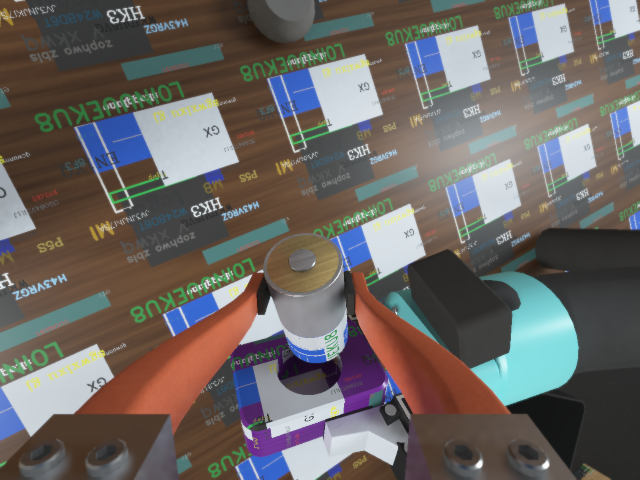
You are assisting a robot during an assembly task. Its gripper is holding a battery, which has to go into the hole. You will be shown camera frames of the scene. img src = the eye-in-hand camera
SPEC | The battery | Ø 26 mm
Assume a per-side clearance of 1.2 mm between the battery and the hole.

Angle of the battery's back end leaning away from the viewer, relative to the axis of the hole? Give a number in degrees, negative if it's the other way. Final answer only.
-16
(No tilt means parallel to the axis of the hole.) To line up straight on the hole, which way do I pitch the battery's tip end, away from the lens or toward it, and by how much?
Toward the lens, 16°
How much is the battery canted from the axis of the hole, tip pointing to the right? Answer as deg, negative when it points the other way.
6
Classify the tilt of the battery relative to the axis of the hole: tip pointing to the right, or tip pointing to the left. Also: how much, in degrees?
6° right
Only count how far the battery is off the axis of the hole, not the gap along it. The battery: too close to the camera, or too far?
Too far
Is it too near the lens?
No
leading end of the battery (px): [317, 333]
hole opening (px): [309, 365]
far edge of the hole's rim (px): [309, 339]
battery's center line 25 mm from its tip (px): [311, 302]
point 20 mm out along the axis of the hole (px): [308, 332]
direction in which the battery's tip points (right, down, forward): [0.09, 0.66, 0.74]
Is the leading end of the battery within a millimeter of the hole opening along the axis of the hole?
no
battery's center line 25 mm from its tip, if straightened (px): [317, 289]
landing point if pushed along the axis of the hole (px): [317, 351]
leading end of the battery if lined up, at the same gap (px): [308, 347]
